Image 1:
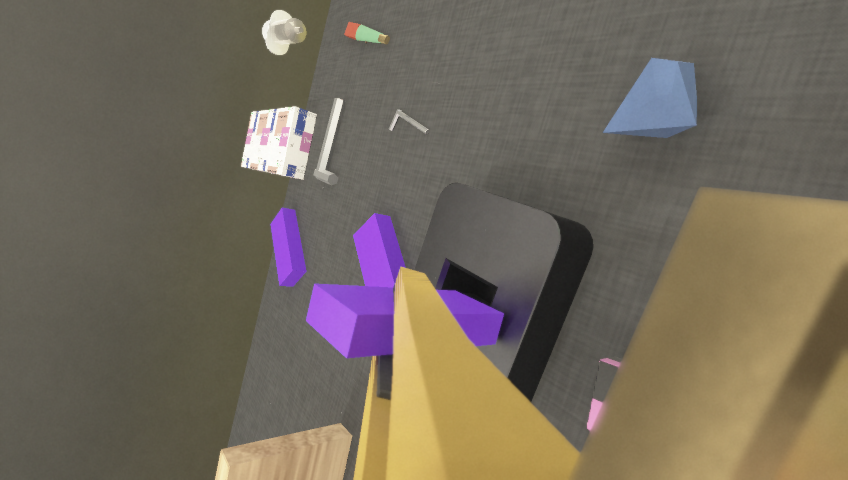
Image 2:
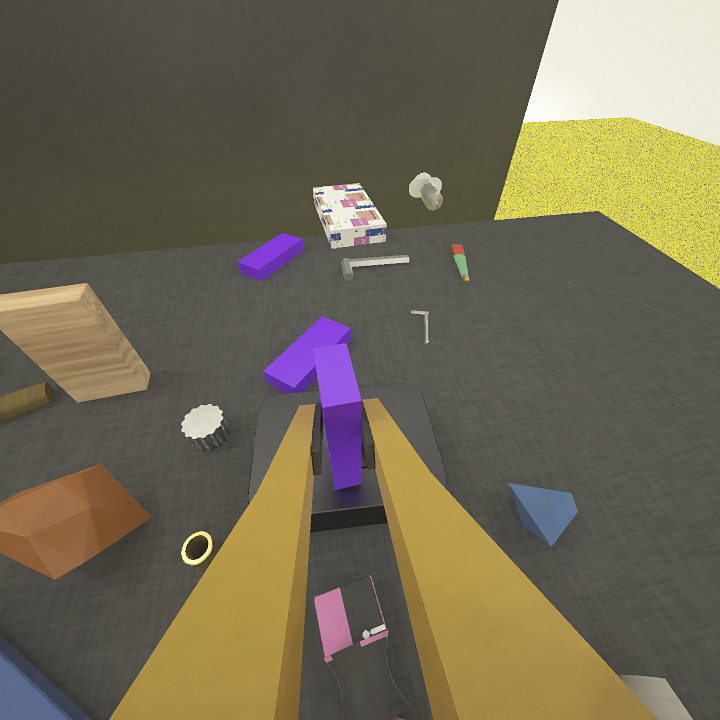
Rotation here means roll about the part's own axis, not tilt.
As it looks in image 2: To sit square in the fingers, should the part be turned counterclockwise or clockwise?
Clockwise
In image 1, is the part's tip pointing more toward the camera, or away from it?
Away
